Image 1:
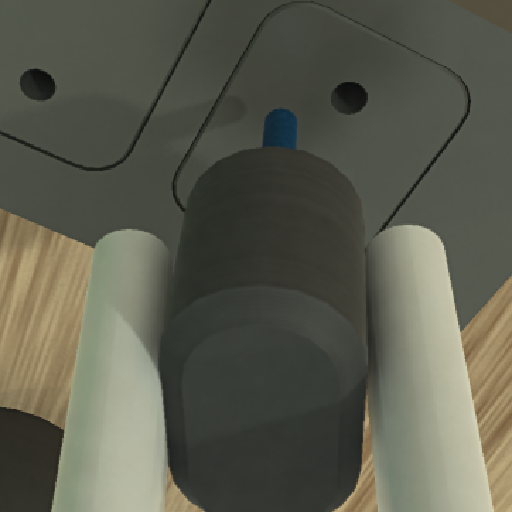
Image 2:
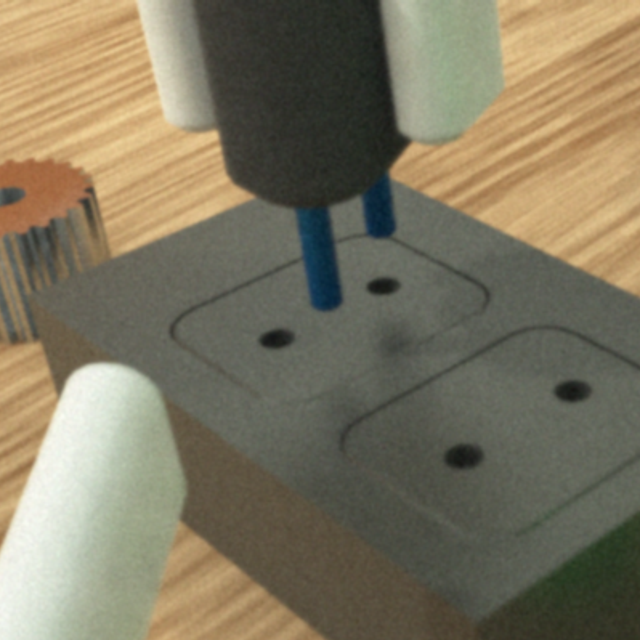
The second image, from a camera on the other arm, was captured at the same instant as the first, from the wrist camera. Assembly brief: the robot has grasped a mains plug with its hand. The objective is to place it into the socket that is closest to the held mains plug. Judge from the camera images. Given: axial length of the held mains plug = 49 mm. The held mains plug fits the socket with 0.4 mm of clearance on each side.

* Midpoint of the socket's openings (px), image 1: (315, 149)
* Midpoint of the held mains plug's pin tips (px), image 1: (281, 181)
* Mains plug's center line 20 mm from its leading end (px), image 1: (274, 269)
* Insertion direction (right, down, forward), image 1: [0.07, -0.67, 0.74]
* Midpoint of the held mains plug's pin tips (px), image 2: (355, 267)
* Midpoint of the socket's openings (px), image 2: (331, 311)
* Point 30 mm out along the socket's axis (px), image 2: (302, 113)
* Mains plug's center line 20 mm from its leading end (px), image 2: (336, 134)
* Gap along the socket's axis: 7.7 mm
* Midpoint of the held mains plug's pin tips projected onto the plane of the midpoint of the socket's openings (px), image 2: (361, 315)
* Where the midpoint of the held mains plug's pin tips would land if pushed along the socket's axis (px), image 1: (283, 151)
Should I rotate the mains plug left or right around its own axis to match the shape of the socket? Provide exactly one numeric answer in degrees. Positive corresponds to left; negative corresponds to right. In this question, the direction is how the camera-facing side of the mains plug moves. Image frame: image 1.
-28
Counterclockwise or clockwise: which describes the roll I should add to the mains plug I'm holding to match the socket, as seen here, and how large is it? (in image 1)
Clockwise, 28°.
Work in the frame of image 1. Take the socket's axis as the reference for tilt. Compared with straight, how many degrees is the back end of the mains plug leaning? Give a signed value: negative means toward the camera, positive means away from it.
-2°
